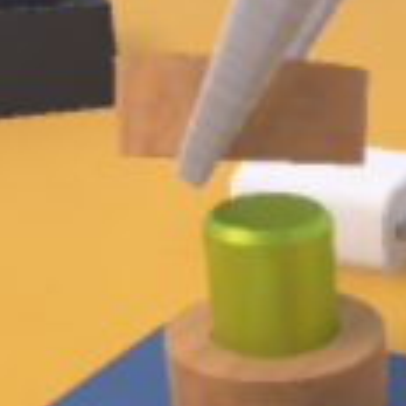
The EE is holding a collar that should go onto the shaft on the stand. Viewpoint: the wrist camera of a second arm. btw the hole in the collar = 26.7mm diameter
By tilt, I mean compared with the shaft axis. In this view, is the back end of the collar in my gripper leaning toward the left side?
No
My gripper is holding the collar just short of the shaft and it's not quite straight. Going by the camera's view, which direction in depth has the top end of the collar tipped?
Away from the camera
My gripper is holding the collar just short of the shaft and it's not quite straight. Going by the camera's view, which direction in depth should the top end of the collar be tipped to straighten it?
Toward the camera
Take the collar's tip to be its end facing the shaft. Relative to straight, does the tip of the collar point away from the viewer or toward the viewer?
toward
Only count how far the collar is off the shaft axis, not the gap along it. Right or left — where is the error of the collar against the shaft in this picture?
Left
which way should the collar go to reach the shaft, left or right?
right
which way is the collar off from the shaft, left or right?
left
